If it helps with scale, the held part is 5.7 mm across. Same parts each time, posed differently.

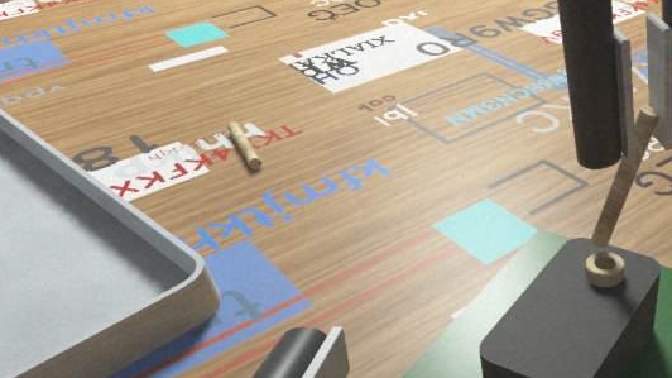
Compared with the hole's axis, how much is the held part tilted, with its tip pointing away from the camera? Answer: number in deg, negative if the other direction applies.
-2
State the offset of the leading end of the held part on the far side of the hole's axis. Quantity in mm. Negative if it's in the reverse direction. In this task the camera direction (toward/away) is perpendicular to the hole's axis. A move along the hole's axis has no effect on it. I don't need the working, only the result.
7

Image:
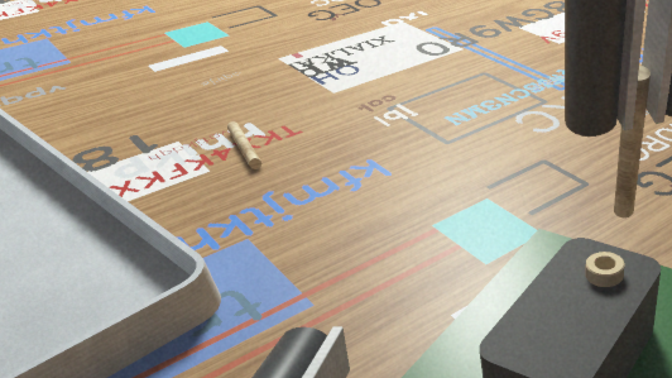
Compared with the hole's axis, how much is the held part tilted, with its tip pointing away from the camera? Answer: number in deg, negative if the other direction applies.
11
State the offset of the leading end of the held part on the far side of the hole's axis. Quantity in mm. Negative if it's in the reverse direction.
-1

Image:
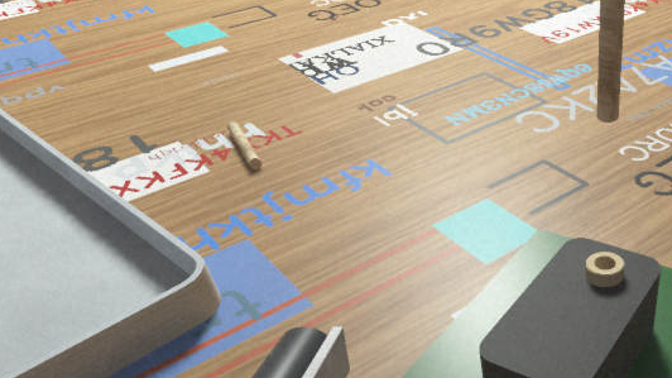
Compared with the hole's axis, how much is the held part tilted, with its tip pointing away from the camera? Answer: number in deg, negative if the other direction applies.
8
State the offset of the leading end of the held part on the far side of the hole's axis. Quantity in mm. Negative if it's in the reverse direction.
2

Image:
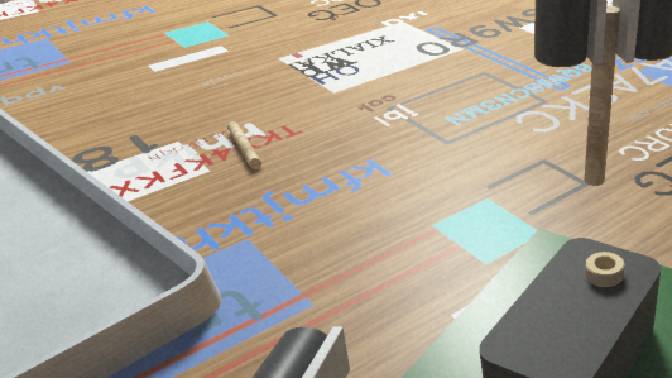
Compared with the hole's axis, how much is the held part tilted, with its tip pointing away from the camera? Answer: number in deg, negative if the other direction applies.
-3
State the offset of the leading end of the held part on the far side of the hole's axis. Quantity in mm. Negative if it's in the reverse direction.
-1

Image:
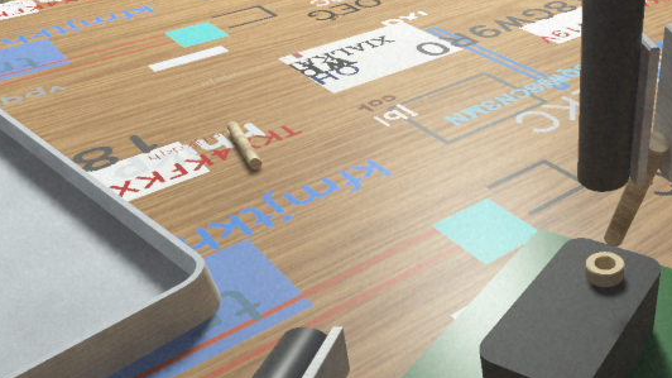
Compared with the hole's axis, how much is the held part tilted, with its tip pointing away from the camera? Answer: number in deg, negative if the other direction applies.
23
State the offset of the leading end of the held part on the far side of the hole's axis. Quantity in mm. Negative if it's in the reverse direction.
-3

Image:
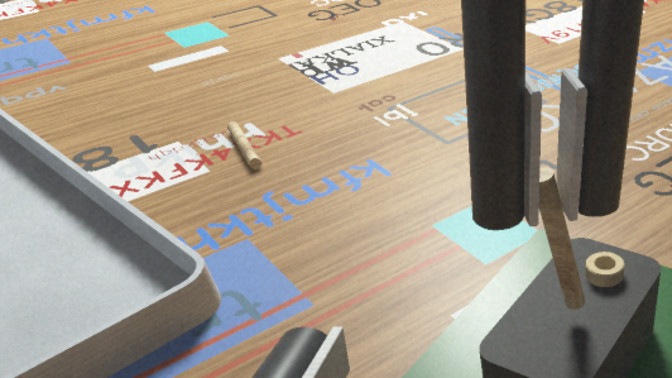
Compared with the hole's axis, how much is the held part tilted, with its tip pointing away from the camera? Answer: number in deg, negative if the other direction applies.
5
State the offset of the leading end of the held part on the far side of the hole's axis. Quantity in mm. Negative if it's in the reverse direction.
-19
